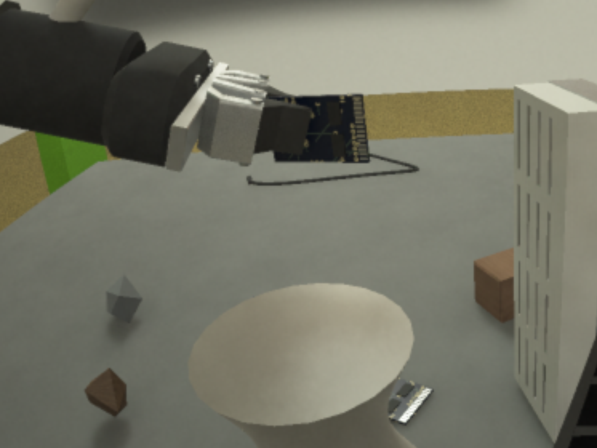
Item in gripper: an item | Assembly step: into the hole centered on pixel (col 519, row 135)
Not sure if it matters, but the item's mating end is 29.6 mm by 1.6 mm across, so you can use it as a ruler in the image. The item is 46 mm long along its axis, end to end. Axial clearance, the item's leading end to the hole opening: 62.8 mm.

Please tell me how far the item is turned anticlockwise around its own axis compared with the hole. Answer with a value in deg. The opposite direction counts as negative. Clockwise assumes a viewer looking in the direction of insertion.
-2.4

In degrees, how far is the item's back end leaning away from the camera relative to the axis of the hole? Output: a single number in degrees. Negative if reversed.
26.3

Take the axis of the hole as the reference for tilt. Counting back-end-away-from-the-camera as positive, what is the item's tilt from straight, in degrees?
26.3 degrees

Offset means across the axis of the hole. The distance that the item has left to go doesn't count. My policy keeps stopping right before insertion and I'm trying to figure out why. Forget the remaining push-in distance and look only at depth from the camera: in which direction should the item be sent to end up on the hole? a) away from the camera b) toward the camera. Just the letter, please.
b

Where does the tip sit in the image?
(366, 128)

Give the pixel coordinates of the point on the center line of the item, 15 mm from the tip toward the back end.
(333, 129)

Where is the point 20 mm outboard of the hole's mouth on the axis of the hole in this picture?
(473, 140)

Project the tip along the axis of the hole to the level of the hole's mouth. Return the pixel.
(509, 113)

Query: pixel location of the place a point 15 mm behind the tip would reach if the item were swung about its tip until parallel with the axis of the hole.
(330, 133)
